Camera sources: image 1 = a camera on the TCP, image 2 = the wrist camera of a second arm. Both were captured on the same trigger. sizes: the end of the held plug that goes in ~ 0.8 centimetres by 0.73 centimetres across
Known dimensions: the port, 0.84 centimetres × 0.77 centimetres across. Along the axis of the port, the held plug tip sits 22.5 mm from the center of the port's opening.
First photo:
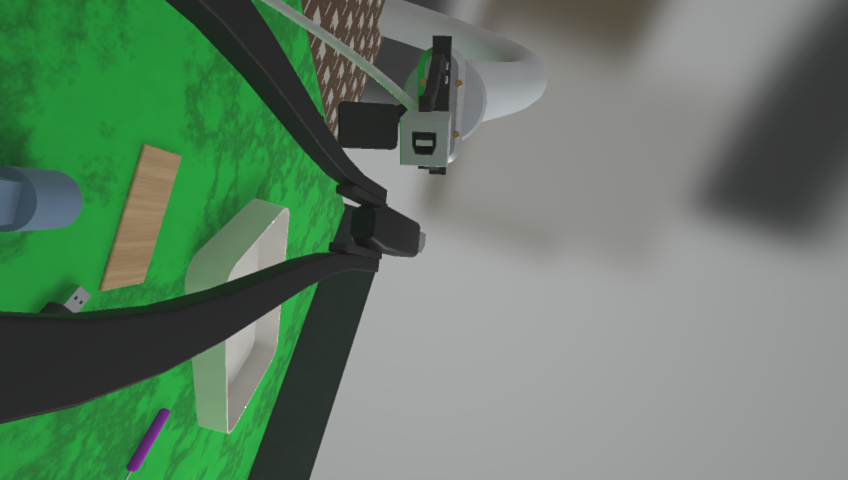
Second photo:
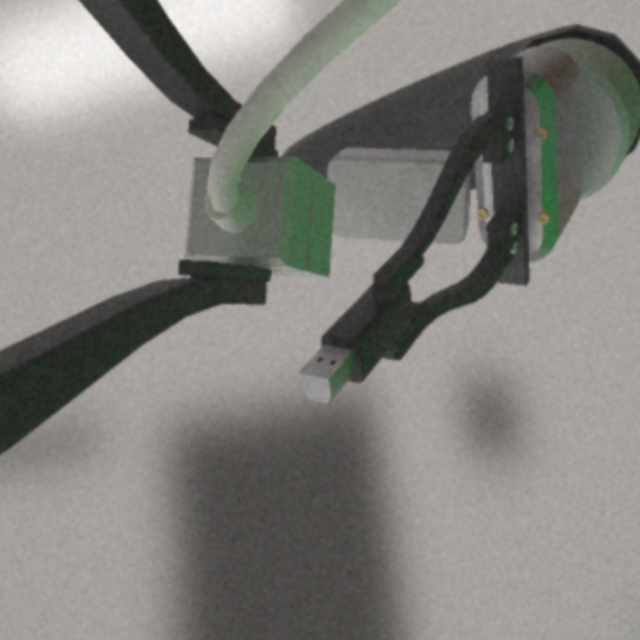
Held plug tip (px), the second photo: (315, 388)

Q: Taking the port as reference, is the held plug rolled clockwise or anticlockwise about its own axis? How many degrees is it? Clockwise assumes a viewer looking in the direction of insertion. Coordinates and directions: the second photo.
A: 2.5° anticlockwise
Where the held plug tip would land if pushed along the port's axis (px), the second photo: (278, 396)

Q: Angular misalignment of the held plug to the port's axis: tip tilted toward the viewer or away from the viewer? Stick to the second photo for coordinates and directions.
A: Away
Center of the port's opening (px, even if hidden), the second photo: (287, 230)
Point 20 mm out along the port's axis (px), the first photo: (418, 156)
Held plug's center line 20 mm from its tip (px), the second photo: (356, 342)

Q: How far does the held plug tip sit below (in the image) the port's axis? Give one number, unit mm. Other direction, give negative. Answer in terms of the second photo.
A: 32.5
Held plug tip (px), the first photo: (415, 243)
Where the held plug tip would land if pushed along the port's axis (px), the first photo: (421, 219)
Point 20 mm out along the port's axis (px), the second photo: (319, 243)
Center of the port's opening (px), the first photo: (424, 143)
